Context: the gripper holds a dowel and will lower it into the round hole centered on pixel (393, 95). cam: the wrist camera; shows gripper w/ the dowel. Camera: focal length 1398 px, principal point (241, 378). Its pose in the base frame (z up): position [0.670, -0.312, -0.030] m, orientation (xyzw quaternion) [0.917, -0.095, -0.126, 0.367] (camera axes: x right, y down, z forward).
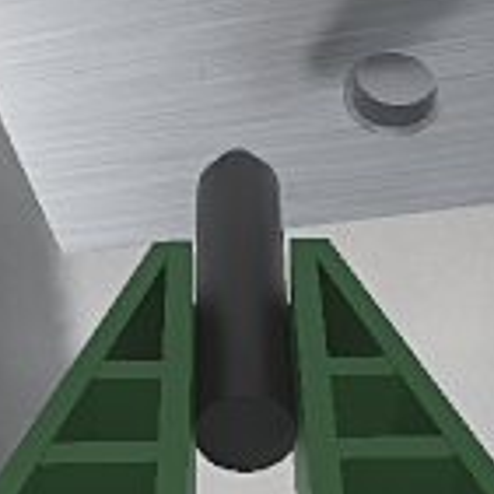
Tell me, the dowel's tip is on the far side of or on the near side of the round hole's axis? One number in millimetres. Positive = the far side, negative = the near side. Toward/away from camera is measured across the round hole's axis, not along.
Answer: +6.8
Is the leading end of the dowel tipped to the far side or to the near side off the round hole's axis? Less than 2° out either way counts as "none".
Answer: Far side
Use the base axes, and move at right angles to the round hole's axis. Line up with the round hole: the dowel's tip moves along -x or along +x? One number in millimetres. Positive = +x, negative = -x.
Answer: +14.6
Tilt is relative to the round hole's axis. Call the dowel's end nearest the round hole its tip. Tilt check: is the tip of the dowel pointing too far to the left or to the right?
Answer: left
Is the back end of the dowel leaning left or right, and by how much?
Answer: Right, 9°
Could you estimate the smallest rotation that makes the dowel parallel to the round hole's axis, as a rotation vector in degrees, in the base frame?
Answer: [3, -11, 0]
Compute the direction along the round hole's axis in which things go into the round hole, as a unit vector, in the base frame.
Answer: [0.00, 0.00, -1.00]
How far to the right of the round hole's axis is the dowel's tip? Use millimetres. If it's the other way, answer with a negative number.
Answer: -13.0
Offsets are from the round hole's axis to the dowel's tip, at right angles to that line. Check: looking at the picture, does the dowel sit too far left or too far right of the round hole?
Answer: Too far left
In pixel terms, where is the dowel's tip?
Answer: (237, 164)
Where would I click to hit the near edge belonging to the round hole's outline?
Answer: (403, 57)
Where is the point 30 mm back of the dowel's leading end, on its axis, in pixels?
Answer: (243, 362)
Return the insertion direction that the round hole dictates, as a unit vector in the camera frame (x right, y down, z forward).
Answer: [0.16, -0.70, 0.70]
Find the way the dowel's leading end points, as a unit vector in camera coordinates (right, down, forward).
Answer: [-0.02, -0.63, 0.77]
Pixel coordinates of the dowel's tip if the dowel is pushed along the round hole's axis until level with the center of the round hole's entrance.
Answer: (248, 125)
